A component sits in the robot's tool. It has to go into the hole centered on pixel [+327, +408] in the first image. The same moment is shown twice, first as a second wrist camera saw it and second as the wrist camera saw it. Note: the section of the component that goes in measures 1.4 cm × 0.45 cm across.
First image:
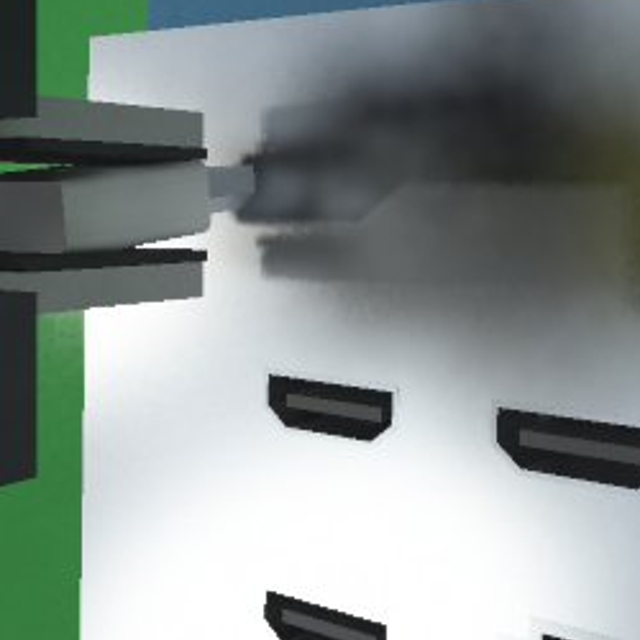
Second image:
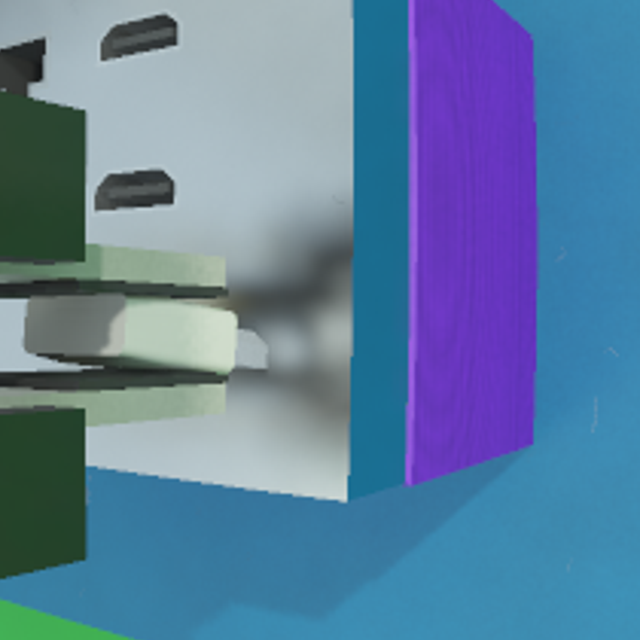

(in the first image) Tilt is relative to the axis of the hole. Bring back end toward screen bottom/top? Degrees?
Toward screen top, 6°
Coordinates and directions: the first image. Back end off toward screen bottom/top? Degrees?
Toward screen bottom, 6°
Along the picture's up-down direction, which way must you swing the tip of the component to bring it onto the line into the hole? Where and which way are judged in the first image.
Downward
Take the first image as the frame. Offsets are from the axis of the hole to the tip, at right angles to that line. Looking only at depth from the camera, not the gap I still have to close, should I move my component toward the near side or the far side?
Toward the near side.
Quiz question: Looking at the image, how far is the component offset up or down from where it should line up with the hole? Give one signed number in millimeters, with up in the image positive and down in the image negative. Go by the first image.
+24 mm
